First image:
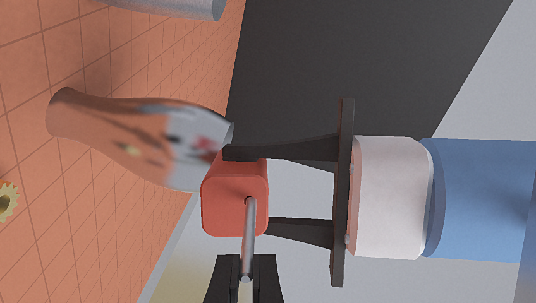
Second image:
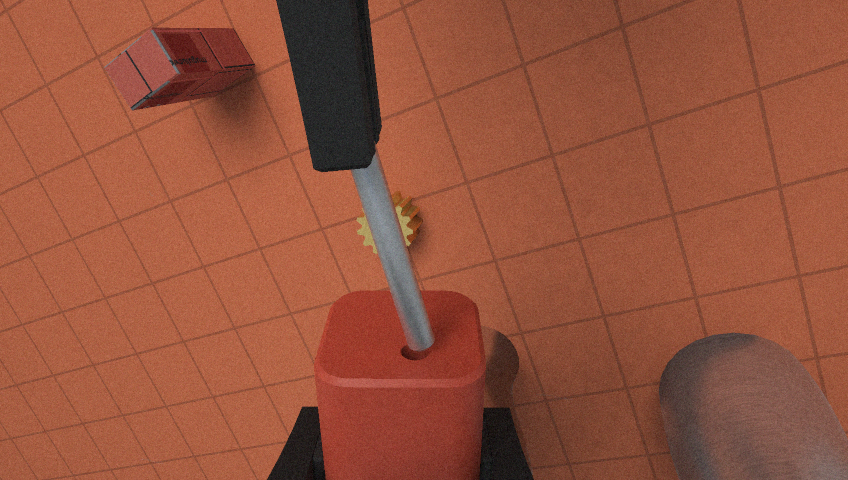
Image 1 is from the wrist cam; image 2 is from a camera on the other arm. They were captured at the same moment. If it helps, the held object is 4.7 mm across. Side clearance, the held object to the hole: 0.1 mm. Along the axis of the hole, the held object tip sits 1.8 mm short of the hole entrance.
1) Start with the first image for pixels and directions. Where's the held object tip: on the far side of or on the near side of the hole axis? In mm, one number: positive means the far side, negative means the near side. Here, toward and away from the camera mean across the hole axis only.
-1.4
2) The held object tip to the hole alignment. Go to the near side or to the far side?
far side
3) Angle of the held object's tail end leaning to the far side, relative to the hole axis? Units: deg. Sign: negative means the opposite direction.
14.8
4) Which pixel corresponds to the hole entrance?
[249, 201]
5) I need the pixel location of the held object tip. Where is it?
[251, 200]
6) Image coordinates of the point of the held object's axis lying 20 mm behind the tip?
[249, 230]
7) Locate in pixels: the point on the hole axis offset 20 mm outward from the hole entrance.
[247, 219]
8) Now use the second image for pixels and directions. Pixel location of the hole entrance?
[415, 350]
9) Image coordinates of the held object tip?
[422, 345]
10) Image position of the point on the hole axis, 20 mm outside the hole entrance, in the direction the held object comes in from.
[414, 247]
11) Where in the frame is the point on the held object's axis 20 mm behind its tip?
[390, 242]
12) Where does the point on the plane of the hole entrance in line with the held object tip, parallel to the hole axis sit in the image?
[422, 354]
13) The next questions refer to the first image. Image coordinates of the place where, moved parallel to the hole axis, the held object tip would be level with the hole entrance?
[251, 198]
